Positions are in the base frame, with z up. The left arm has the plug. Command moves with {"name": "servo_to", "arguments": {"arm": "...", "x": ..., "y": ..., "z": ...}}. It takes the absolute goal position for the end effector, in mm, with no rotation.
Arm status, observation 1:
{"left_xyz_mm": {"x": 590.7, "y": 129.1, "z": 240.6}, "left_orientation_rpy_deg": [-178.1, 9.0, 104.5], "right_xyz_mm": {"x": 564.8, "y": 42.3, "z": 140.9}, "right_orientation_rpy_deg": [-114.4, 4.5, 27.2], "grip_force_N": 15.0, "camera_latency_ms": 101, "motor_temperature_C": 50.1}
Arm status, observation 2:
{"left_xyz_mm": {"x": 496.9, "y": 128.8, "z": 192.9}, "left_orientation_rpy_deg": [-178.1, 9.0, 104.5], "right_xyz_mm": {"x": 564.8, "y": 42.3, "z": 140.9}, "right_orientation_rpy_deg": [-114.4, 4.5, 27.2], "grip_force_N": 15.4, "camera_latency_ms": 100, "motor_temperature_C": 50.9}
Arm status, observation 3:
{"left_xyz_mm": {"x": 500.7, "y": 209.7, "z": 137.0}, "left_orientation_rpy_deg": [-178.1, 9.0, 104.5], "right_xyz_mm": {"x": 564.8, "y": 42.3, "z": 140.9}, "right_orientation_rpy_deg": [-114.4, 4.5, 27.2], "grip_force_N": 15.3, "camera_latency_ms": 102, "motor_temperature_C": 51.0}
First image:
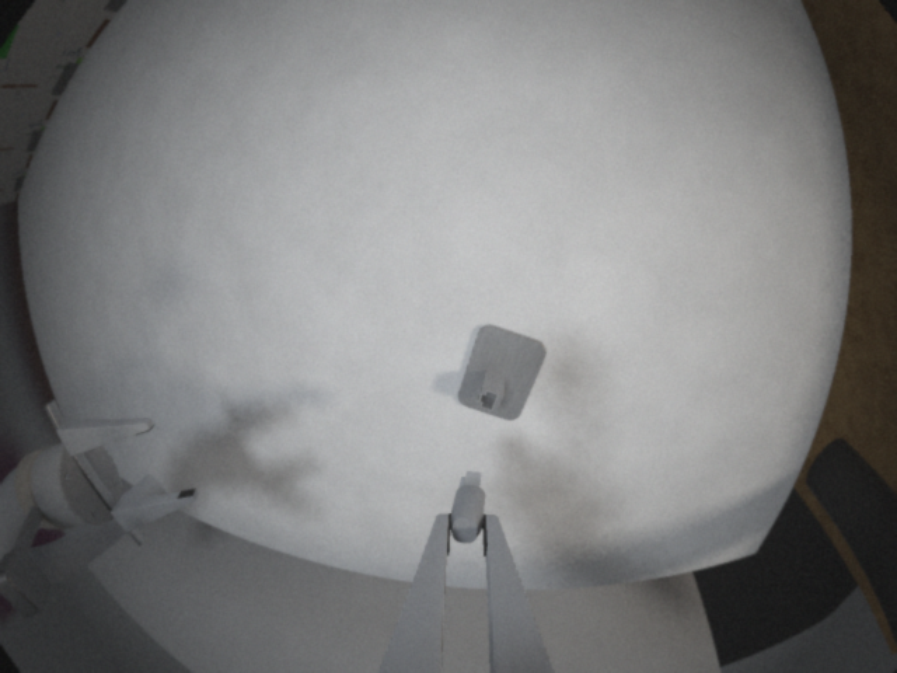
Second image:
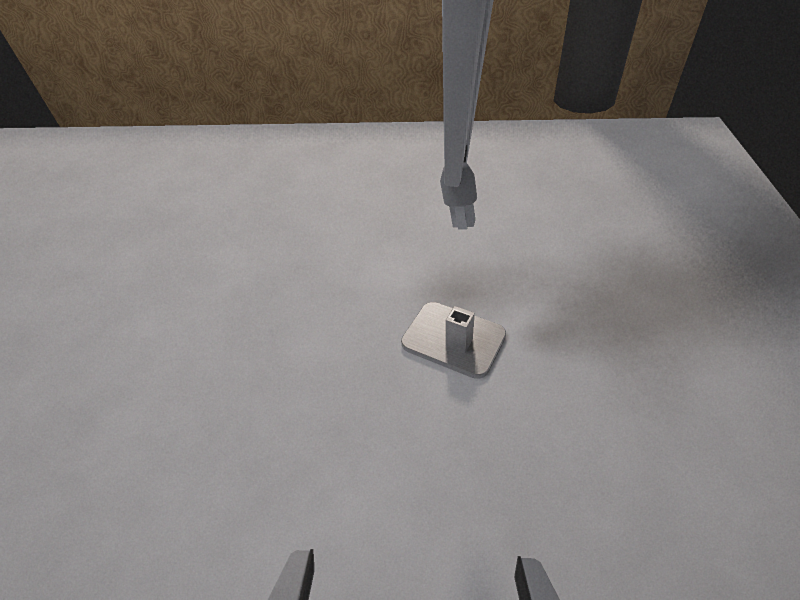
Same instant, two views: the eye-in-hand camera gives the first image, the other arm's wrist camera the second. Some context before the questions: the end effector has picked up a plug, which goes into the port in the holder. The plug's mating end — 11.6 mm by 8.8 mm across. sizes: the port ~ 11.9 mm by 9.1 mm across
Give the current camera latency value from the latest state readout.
102 ms

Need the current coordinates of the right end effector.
{"x": 564.8, "y": 42.3, "z": 140.9}

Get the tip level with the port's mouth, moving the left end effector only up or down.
{"name": "servo_to", "arguments": {"arm": "left", "x": 500.7, "y": 209.7, "z": 60.1}}
